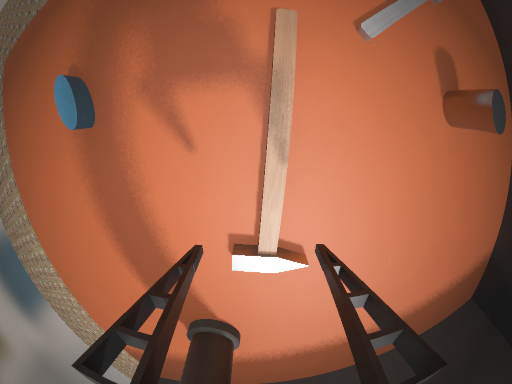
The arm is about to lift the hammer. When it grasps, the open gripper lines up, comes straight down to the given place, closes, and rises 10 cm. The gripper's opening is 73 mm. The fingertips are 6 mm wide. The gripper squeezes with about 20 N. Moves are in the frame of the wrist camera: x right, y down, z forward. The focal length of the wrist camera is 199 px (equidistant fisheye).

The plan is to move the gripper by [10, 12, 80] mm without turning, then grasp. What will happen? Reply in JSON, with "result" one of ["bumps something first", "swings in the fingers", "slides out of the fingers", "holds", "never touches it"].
{"result": "holds"}
